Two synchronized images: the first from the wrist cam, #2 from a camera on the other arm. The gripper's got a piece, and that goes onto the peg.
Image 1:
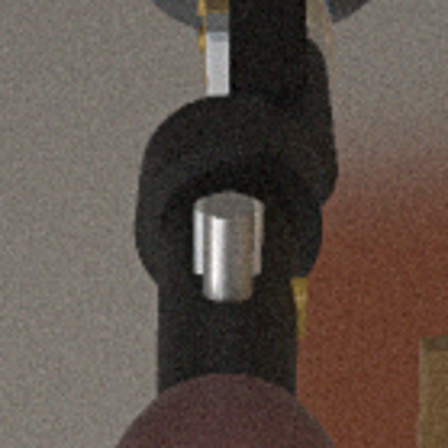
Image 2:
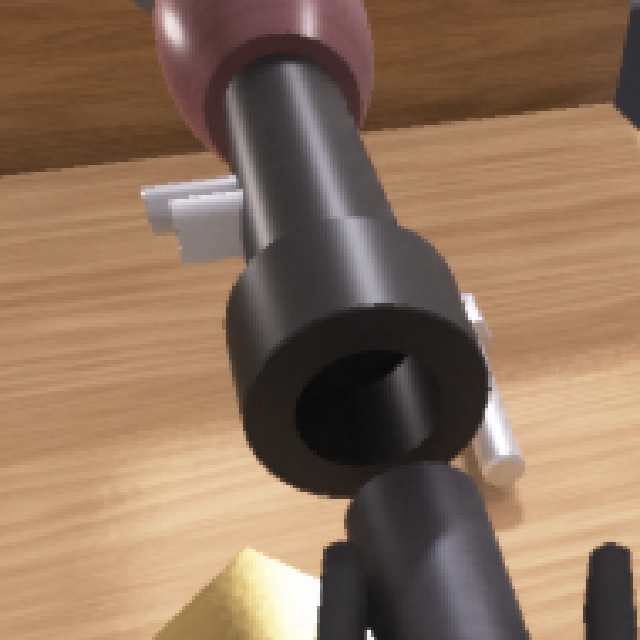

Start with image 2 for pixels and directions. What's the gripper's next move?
Shift the piece 1.4 mm right and 9.3 mm away from the camera. Then push it straight on.
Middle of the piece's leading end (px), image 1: [229, 180]
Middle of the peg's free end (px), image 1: [289, 181]
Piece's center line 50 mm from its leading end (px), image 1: [226, 400]
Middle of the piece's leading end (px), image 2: [369, 410]
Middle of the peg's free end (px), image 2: [409, 500]
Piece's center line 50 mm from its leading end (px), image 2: [293, 145]
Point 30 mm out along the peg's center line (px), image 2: [357, 323]
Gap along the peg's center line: 4.8 mm
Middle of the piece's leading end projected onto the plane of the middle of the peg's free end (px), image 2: [378, 443]
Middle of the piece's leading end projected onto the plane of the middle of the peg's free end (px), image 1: [229, 163]
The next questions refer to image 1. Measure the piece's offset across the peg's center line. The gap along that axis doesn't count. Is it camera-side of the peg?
Yes.
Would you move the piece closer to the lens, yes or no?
No
